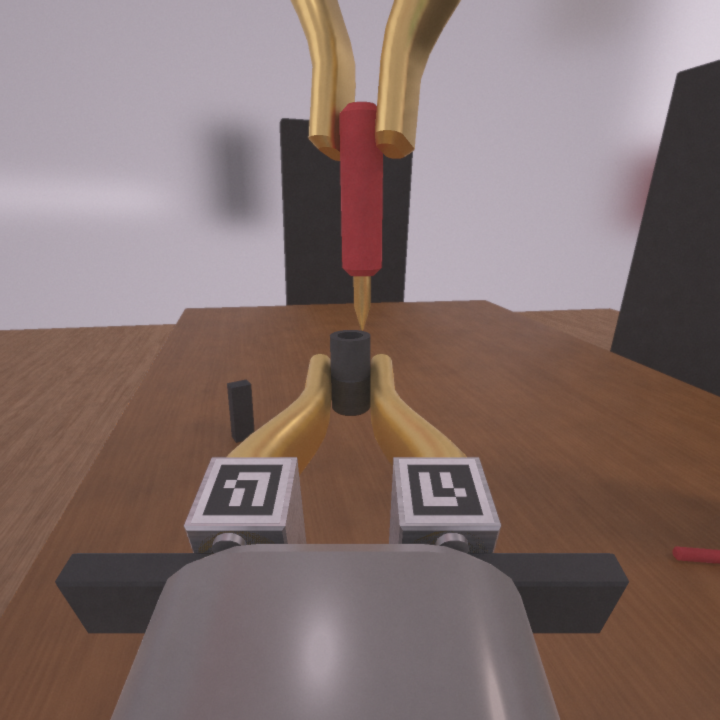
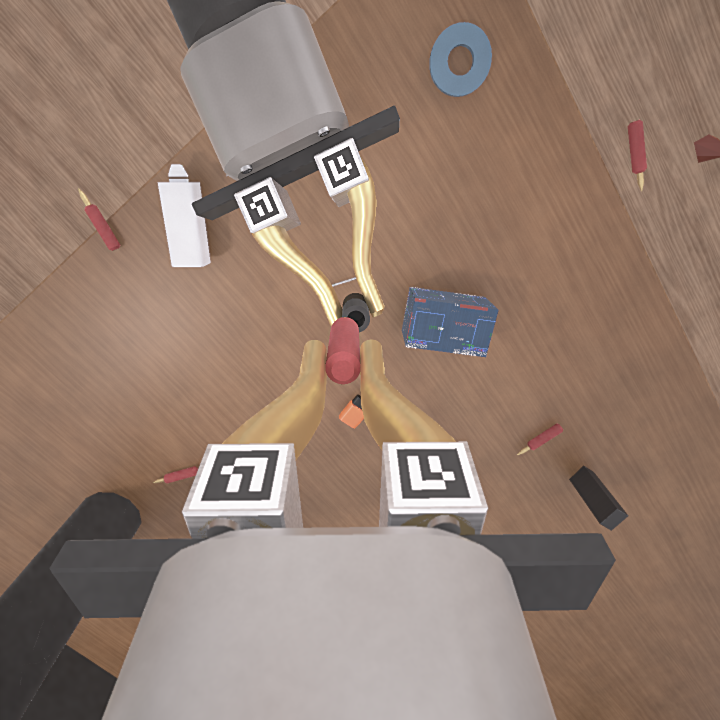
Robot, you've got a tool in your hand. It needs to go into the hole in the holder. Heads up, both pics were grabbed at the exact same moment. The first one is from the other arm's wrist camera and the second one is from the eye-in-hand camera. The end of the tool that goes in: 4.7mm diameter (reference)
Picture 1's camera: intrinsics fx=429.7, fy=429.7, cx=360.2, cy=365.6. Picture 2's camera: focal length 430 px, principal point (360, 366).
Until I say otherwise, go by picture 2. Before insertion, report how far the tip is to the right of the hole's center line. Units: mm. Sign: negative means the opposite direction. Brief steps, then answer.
Tip at (345, 317), hole at (355, 319)
Gap along the axis ≈ 2.5 mm
Pushed straight in, it lands at (345, 316)
Its miss has a component of 10.6 px to the left
Scale that way ≈ 2.35 px/mm
Offset = 10.6 / 2.35 = 4.5 mm
Final answer: -4.5

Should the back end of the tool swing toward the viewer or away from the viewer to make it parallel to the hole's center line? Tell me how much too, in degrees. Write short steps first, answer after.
Tip at (345, 317)
50 mm back along its center line: (343, 362)
If it were straight, that would be at (343, 363)
The difference has a component of 0.5 px toward the viewer
At about 2.96 px/mm, that's 0.5 / 2.96 = 0.2 mm
Its back end leans asin(0.2 / 50) = 0° that way
Final answer: 0°

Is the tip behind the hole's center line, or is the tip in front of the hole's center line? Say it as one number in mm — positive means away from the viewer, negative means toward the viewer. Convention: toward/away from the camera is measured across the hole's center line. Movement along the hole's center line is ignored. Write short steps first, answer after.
Picture 2: tip at (345, 317), hole at (355, 319)
Picture 1: tip at (362, 329), hole at (350, 335)
Let g be the gap along the axis, d the offset away from picture 2's camera, and s the offset to the right in picture 2
s ≈ -4.5 mm
In picture 2 it looks -0.8 mm out along the axis: 0.28 g + 0.96 d + 0.04 s = -0.8
In picture 1 it looks 1.5 mm out along the axis: 0.96 g + 0.25 d + 0.12 s = 1.5
Solving: g = 2.5 mm, d = -1.4 mm
Final answer: -1.4

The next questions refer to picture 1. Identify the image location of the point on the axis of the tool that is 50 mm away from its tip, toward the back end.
(361, 134)

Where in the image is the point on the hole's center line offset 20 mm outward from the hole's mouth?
(349, 266)

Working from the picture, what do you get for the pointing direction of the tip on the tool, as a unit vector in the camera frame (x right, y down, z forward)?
[0.01, 0.94, 0.35]

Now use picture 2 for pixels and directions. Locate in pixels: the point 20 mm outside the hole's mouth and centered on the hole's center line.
(356, 334)

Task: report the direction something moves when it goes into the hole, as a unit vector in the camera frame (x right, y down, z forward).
[-0.02, -0.39, 0.92]

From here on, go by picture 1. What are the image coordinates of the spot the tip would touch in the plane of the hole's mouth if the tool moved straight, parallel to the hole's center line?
(362, 338)

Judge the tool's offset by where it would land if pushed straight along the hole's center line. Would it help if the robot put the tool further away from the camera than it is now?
Yes
